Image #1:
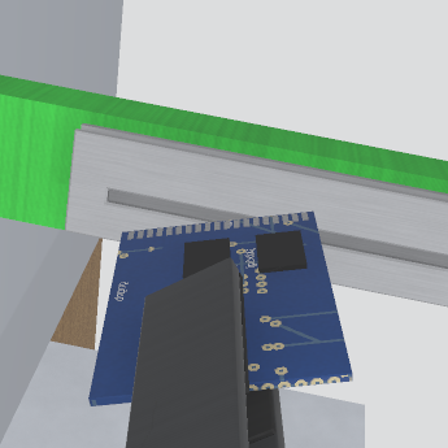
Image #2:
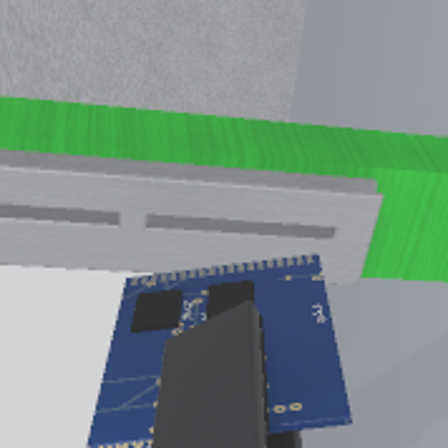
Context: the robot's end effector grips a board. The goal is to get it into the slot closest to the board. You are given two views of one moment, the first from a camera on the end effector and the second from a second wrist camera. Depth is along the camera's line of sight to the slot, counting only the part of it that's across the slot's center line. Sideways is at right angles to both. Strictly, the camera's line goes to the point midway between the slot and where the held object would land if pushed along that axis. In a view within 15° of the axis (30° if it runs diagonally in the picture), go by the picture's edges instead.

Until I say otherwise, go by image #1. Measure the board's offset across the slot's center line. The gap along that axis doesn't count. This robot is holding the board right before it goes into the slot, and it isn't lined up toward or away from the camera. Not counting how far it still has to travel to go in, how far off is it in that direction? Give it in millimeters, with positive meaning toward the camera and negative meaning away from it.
+3.6 mm
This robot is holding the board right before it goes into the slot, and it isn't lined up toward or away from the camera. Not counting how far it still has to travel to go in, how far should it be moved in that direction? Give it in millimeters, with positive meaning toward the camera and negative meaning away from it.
-3.6 mm
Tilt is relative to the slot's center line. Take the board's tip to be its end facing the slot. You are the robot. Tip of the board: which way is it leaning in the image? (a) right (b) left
b
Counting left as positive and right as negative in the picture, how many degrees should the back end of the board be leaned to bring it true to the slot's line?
9°
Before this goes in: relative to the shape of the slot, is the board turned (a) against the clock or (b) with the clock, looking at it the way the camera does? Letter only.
a
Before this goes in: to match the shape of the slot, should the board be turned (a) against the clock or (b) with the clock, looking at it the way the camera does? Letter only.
b
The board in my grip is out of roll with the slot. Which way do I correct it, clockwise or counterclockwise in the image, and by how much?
Clockwise, by 16°.
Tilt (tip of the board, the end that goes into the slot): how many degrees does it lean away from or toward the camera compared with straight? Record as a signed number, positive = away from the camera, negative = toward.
-5°
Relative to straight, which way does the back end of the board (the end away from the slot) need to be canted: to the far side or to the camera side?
Camera side
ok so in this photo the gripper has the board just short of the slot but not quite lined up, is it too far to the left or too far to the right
too far to the right
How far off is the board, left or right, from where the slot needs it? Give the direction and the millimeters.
4.8 mm right
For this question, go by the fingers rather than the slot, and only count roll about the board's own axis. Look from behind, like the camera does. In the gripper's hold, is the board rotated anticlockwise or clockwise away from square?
It's rotated clockwise by 21 degrees.
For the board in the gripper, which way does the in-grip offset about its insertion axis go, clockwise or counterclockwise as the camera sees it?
clockwise
